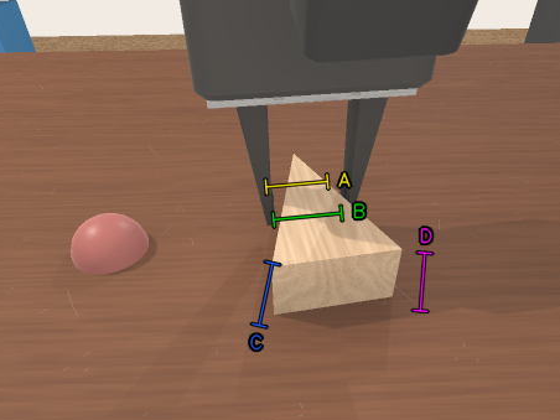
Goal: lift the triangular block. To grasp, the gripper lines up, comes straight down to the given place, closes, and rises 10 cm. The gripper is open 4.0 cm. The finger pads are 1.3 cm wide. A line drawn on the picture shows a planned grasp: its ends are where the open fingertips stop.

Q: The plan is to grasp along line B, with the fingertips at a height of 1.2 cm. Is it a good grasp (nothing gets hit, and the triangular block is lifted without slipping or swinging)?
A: Yes.
